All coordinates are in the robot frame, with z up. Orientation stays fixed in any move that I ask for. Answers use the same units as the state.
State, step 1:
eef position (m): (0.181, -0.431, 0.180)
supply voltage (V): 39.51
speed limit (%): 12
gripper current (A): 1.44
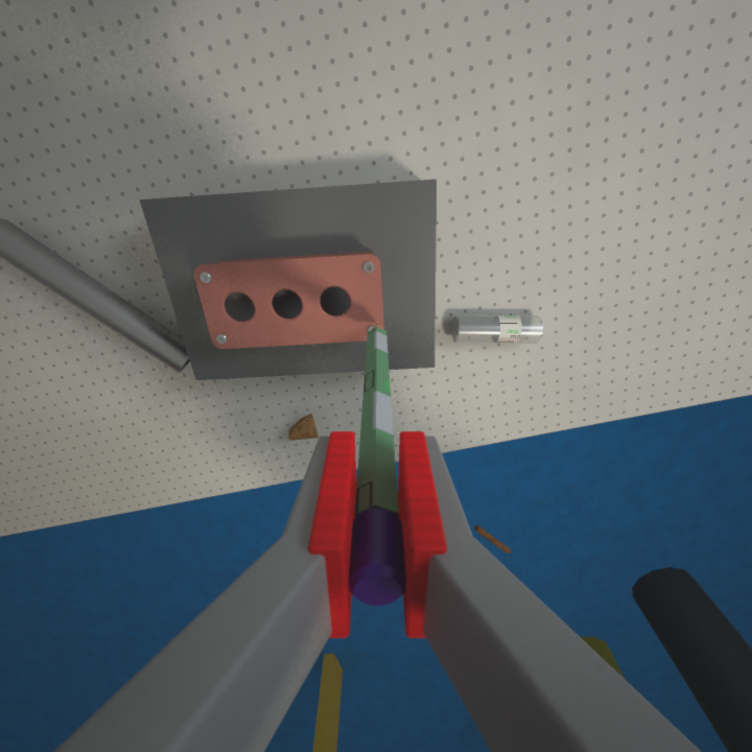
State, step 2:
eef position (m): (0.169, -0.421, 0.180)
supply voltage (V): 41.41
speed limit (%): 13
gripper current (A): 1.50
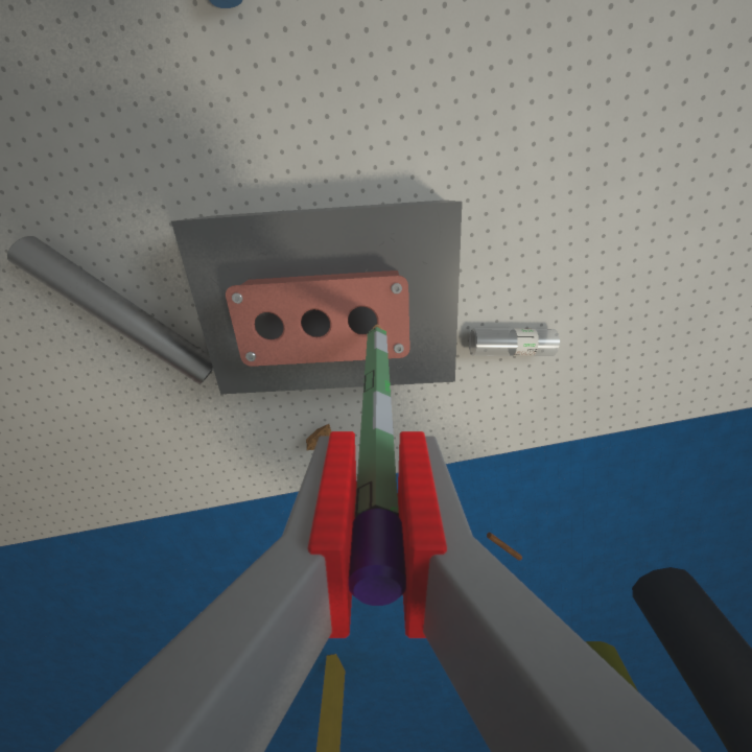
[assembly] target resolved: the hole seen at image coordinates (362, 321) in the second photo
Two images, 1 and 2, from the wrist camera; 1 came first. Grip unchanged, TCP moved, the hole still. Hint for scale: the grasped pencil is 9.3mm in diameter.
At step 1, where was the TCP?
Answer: (0.181, -0.431, 0.180)

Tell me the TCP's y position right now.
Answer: -0.421 m
